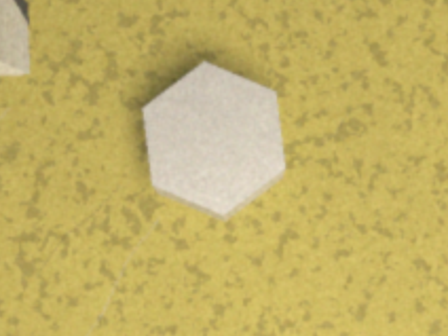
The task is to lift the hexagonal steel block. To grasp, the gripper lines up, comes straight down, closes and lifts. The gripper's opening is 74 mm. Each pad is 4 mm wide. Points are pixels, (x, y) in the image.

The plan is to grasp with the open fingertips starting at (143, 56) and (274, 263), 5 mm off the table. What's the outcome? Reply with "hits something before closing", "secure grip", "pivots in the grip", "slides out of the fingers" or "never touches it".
secure grip
